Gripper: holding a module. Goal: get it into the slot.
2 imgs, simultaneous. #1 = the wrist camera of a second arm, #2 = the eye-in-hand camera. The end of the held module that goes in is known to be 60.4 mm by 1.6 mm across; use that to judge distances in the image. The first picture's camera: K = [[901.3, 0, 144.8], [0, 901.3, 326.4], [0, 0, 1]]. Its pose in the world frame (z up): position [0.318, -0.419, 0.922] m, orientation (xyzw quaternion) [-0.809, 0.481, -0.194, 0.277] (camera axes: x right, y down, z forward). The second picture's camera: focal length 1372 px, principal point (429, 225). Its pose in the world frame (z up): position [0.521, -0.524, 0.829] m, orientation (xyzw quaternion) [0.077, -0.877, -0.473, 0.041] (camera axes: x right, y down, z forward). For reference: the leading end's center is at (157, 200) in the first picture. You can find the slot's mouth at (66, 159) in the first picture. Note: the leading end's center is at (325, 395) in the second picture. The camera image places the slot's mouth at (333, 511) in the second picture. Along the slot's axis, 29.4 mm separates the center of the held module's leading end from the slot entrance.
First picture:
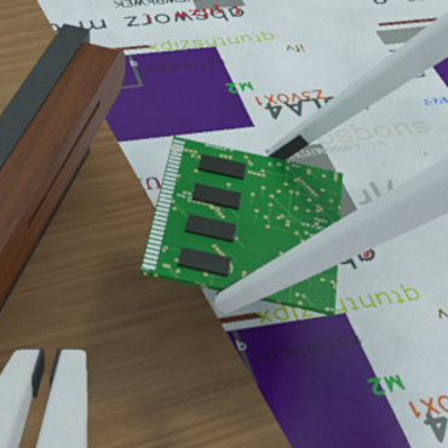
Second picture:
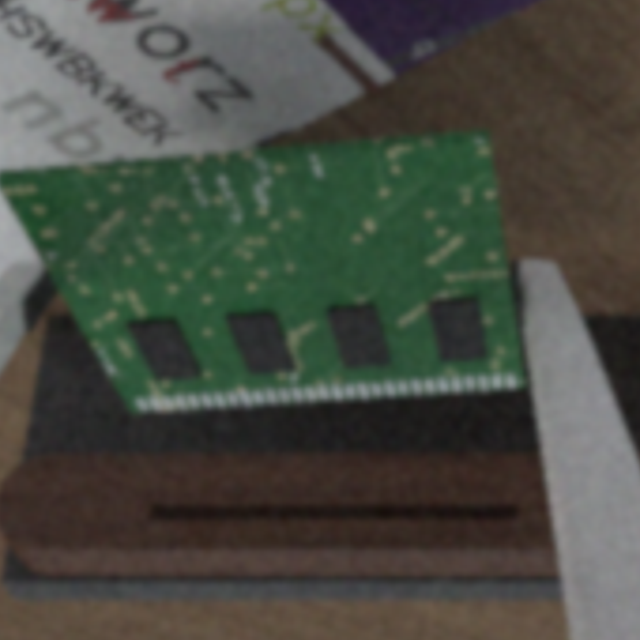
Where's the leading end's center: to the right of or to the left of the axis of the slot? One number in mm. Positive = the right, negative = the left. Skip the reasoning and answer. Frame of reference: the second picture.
1.5

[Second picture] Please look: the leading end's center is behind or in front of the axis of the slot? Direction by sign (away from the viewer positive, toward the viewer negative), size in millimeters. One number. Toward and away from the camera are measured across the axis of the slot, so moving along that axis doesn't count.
6.8

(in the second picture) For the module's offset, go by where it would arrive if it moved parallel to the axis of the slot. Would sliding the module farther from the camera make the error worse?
Yes

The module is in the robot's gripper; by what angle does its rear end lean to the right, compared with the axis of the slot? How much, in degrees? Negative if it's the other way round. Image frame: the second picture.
-7

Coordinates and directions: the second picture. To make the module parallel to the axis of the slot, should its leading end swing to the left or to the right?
left

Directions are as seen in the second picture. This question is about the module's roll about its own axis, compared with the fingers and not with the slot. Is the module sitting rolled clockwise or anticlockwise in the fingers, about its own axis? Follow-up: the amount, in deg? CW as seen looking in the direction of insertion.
0°

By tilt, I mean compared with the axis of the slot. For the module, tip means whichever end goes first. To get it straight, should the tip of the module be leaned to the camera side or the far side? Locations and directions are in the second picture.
Lean it 6° to the far side.

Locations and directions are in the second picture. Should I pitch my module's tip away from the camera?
Yes.
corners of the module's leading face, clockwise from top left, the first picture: (172, 137), (172, 141), (140, 271), (140, 267)
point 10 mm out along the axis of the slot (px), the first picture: (97, 167)
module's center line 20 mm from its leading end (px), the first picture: (222, 214)
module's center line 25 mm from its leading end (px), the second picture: (291, 302)
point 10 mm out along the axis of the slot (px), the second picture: (329, 488)
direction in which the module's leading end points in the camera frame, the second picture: [0.13, 0.61, 0.78]
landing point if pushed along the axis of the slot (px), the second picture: (336, 473)
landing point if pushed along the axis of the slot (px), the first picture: (66, 177)

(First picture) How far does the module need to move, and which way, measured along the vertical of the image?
5.2 mm toward the top

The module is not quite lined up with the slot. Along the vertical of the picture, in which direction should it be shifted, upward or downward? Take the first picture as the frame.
Upward
